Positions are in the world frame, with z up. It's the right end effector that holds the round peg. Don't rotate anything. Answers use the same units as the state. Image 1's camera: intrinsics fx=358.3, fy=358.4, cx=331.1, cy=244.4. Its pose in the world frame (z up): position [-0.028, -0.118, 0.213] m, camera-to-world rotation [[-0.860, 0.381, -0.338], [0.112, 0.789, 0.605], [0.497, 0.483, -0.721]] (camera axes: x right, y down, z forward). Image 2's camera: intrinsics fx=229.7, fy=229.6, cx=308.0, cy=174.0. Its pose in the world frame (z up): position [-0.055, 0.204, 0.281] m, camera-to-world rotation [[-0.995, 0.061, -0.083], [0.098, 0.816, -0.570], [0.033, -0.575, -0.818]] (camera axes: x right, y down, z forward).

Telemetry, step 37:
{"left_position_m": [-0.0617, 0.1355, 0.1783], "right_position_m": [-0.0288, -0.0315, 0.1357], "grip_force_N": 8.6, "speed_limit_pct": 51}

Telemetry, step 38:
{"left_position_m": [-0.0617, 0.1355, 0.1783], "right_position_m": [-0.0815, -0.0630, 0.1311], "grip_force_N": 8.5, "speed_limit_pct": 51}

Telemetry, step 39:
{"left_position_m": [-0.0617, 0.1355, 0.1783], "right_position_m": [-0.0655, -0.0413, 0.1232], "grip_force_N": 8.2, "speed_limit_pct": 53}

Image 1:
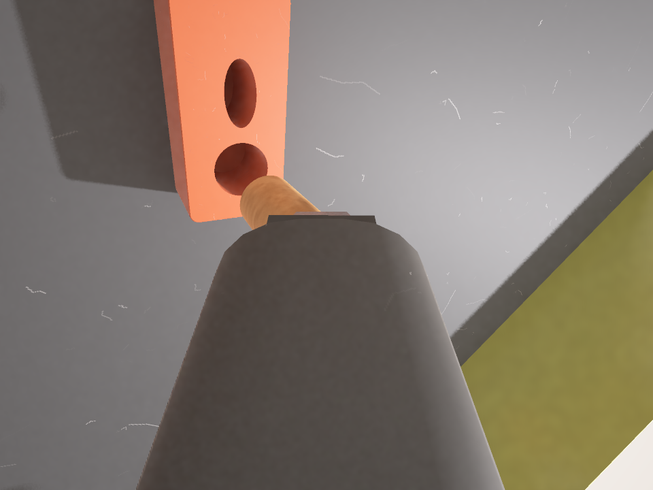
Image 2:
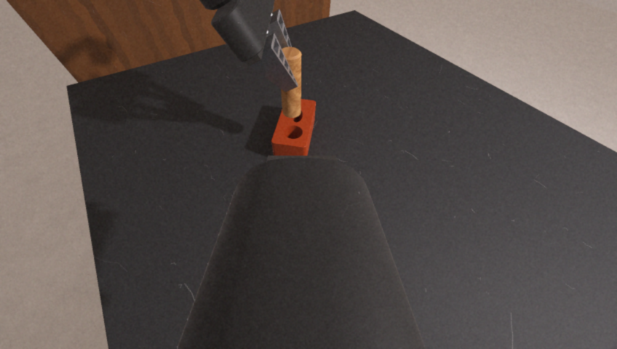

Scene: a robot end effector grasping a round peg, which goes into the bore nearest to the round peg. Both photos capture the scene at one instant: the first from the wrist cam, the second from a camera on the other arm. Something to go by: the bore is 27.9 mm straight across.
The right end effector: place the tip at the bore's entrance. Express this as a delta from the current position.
[-0.0014, -0.0008, -0.0364]

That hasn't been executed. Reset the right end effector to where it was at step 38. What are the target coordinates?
[-0.0815, -0.0630, 0.1311]

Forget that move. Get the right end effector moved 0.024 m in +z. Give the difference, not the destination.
[0.0000, 0.0000, 0.0240]
